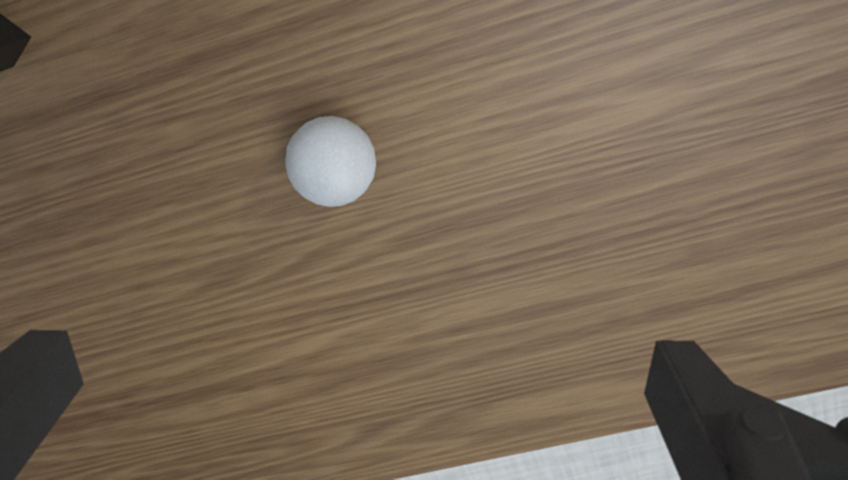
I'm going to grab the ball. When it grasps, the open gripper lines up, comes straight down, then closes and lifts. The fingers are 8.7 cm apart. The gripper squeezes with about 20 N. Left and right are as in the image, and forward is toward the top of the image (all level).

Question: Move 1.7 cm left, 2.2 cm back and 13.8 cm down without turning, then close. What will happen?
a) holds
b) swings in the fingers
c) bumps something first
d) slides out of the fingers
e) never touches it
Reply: a

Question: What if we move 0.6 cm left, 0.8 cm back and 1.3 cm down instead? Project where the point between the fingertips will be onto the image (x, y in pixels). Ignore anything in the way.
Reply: (336, 348)

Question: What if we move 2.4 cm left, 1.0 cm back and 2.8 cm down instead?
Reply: (259, 311)

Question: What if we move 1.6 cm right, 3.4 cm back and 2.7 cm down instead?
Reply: (455, 405)

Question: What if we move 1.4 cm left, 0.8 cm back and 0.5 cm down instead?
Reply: (283, 379)
